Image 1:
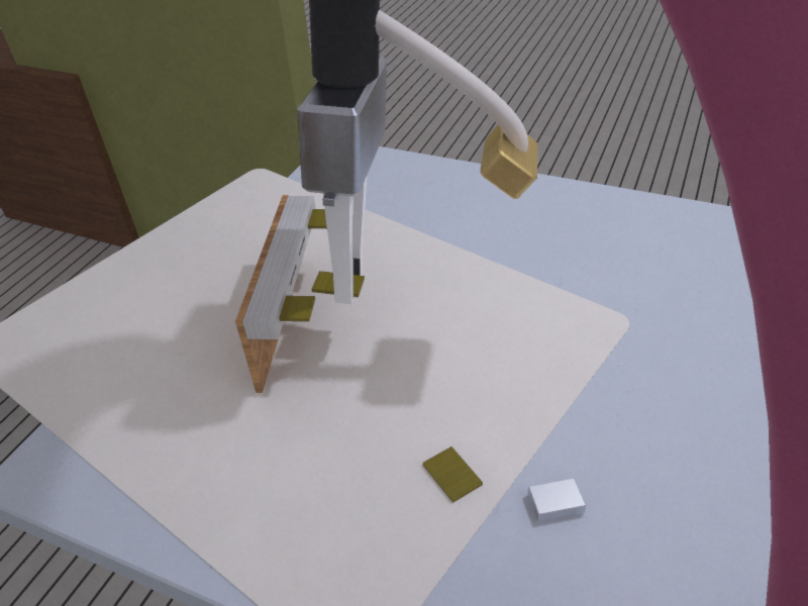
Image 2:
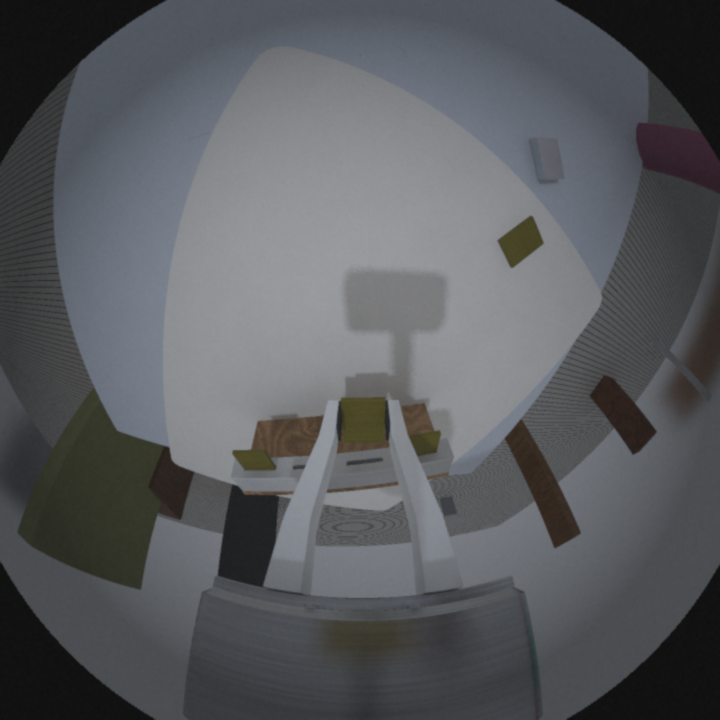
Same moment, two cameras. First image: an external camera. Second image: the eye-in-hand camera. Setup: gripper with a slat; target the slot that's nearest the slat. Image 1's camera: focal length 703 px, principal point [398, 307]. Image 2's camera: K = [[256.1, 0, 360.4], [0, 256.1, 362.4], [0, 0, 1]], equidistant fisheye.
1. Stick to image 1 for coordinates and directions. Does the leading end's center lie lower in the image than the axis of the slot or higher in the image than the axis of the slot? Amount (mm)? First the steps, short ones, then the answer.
Leading end at [315, 281], slot at [293, 275]
Gap along the axis ≈ 19.0 mm
Pushed straight in, it lands at [293, 280]
Its miss has a component of 5.6 px down in the image
Scale that way ≈ 1.16 px/mm
Offset = 5.6 / 1.16 = 4.8 mm
=> 4.8 mm lower

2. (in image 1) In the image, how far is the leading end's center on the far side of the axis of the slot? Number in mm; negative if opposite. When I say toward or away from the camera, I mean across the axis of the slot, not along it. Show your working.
Image 1: leading end at [315, 281], slot at [293, 275]
Image 2: leading end at [363, 441], slot at [364, 461]
Let g be the gap along the axis, d the offset away from image 1's camera, and s the offset downward in image 1
s ≈ 4.8 mm
In image 1 it looks 19.0 mm out along the axis: 0.97 g + 0.25 d = 19.0
In image 2 it looks 1.1 mm across the axis (right is positive): -0.76 d + 0.65 s = 1.1
Solving: g = 18.9 mm, d = 2.7 mm
=> 2.7

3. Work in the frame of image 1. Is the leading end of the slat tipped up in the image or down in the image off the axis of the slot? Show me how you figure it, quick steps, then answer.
Leading end at [315, 281]
30 mm back along its center line: [349, 285]
If it were straight, that would be at [349, 281]
The difference has a component of 3.5 px down in the image
At about 1.17 px/mm, that's 3.5 / 1.17 = 3.0 mm
Its back end leans asin(3.0 / 30) = 6° that way, so its leading end points up in the image
=> Up

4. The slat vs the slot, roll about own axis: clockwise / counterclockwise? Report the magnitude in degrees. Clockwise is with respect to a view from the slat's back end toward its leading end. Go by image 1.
5° clockwise
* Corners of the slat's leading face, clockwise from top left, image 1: [319, 270], [319, 273], [311, 292], [311, 288]
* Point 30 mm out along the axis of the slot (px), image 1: [327, 275]
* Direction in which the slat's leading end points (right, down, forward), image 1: [-0.99, -0.12, 0.10]
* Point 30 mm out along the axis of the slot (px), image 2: [361, 438]
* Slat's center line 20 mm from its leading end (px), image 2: [363, 422]
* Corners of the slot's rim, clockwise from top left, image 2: [346, 461], [382, 456], [383, 461], [346, 465]
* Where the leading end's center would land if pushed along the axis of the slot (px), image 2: [365, 455]
